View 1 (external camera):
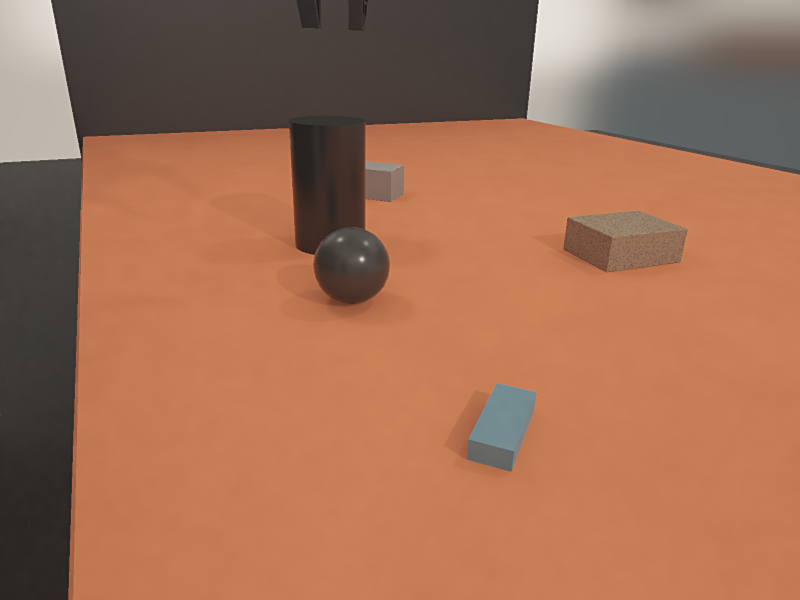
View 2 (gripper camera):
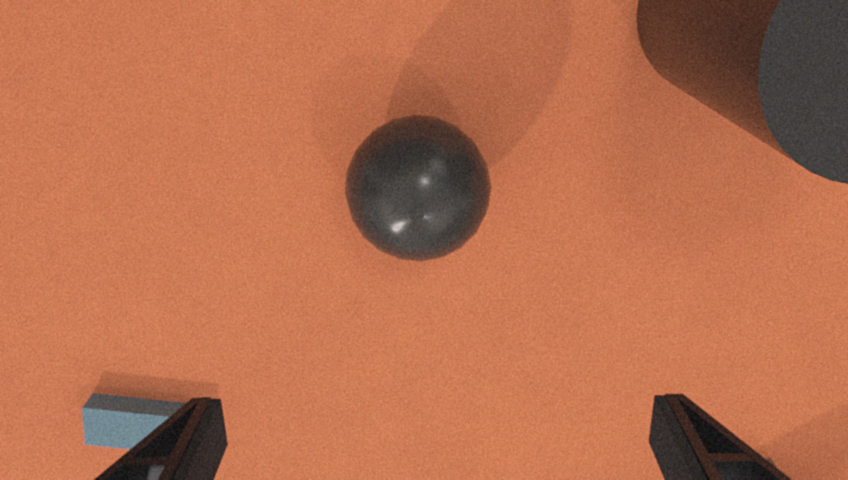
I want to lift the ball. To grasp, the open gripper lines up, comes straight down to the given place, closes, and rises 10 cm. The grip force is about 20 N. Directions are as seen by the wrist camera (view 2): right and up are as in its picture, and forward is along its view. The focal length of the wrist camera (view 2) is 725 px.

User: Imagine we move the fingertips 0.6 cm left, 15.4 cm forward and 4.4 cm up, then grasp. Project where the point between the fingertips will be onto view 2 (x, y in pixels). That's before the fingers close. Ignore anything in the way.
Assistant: (415, 213)

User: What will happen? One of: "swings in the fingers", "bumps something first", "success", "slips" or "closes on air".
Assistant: success
